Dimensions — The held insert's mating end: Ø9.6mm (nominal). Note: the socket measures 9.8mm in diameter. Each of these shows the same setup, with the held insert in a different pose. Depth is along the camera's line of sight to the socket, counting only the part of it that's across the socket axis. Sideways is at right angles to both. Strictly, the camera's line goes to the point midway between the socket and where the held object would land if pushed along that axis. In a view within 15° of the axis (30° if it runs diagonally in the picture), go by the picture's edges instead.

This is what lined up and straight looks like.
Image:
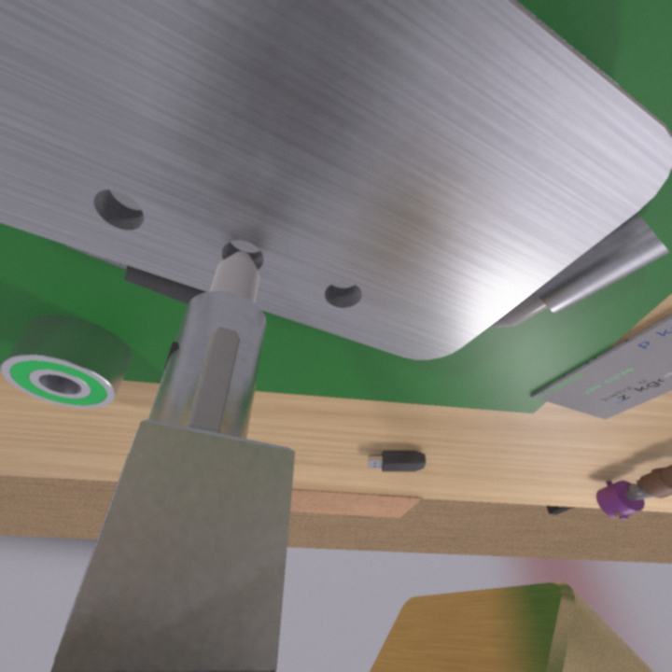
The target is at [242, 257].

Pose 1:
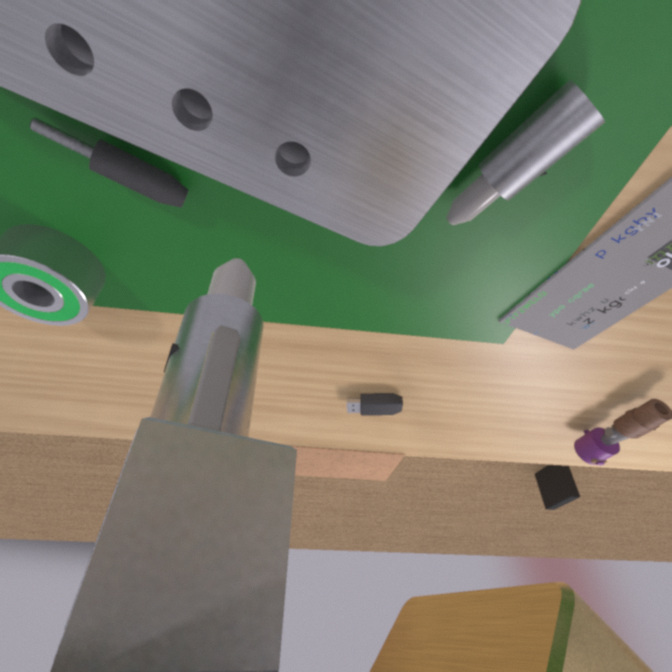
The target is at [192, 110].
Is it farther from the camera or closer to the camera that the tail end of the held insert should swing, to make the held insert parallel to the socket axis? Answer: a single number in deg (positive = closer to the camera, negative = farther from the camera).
-3

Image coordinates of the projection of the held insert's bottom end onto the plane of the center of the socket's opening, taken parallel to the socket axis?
[256, 192]

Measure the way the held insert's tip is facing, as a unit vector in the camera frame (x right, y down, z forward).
[-0.02, -0.75, 0.66]

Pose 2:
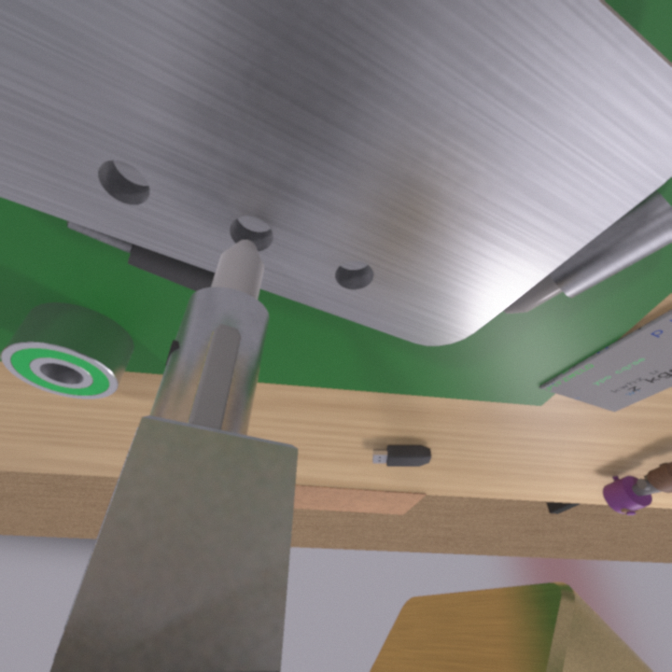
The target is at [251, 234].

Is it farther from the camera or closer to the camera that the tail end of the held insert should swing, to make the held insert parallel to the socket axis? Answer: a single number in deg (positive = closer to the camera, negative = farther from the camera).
6

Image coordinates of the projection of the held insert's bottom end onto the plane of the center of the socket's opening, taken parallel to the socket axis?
[248, 240]

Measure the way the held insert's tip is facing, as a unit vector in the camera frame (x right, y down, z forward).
[0.06, -0.83, 0.55]

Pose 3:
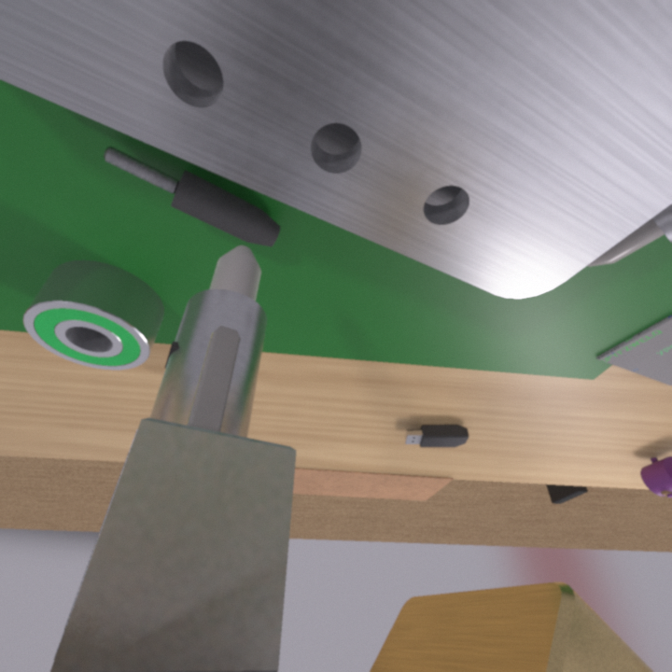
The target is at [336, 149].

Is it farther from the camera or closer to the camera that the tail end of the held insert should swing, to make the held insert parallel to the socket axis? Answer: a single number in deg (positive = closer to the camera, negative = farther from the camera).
2

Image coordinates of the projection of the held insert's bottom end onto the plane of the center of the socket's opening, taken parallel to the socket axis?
[246, 241]

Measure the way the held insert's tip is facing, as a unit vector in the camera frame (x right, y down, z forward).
[0.03, -0.81, 0.59]

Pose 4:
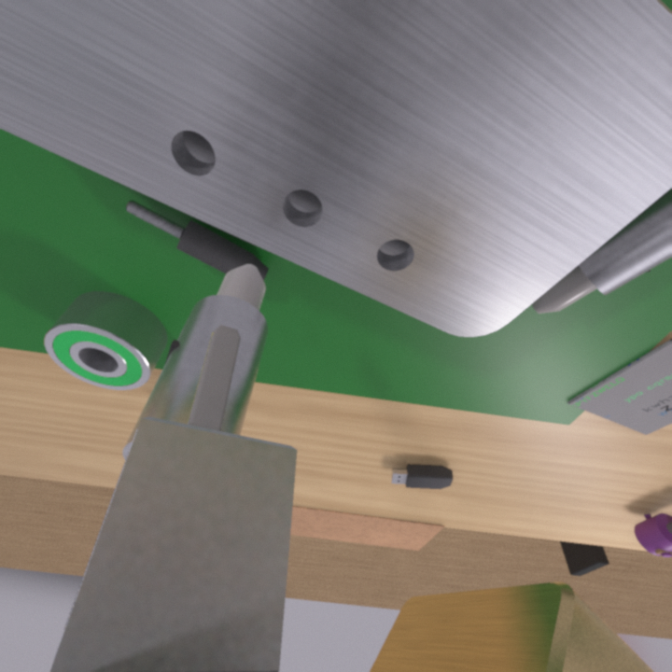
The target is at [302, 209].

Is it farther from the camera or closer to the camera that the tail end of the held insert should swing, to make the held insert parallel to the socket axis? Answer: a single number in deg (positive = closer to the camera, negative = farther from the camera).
0

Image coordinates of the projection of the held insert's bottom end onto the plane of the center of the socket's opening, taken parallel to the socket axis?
[260, 244]

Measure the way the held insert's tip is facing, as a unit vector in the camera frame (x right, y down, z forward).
[0.07, -0.71, 0.70]

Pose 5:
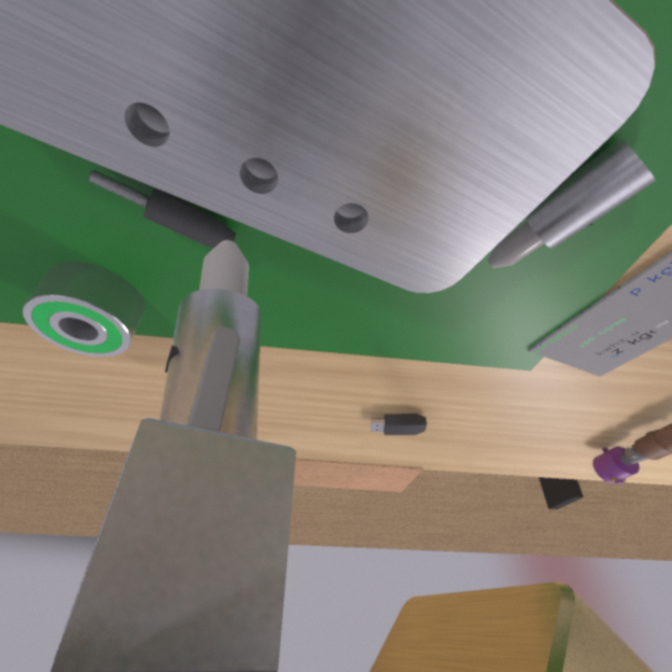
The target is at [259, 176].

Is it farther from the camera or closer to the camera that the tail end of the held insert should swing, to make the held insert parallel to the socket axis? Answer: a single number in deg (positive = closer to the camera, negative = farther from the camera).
3

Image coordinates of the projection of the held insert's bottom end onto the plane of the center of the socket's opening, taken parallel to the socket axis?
[244, 192]

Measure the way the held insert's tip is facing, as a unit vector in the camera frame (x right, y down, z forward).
[-0.08, -0.84, 0.54]

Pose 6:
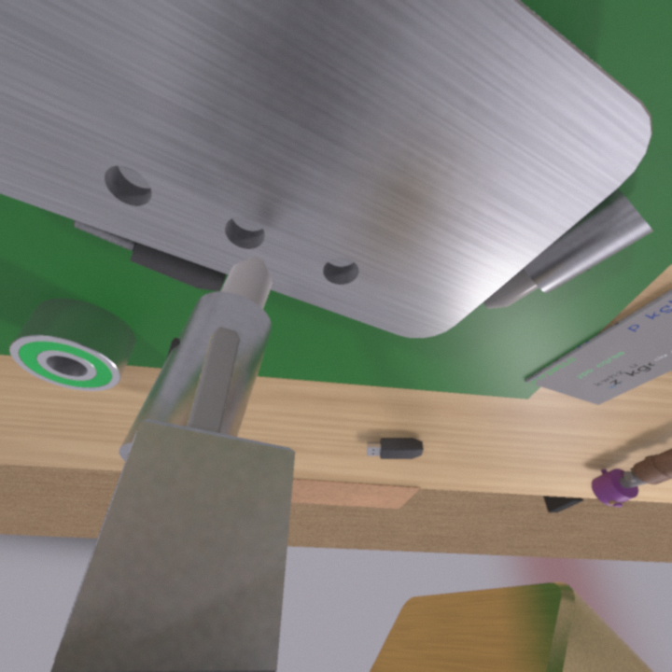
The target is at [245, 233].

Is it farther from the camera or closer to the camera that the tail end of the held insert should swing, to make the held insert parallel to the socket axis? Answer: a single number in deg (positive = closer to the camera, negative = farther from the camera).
0

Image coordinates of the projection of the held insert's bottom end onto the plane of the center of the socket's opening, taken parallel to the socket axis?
[262, 240]

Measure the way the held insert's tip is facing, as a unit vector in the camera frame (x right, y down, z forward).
[0.13, -0.75, 0.65]

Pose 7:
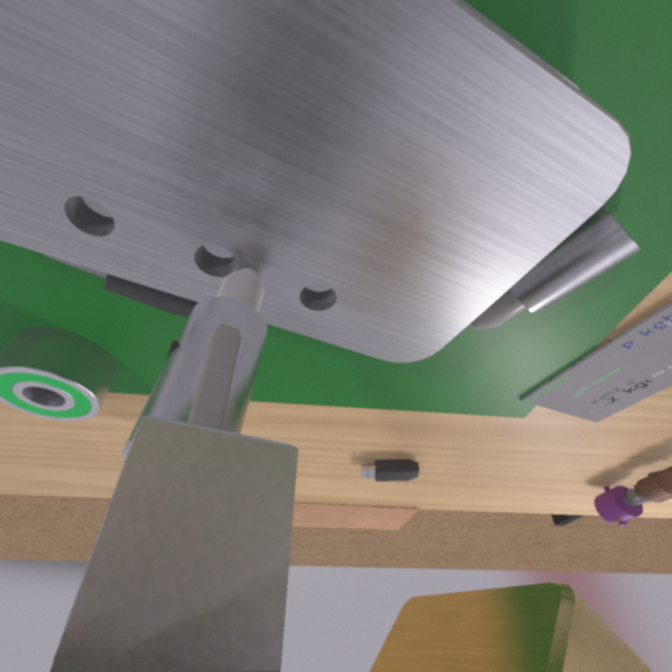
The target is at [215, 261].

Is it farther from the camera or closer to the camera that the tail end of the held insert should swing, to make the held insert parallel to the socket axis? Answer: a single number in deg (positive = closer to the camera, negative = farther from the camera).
-4

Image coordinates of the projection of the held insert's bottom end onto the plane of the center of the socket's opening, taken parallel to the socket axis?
[249, 273]

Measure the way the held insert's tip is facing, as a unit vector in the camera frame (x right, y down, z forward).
[0.05, -0.69, 0.72]
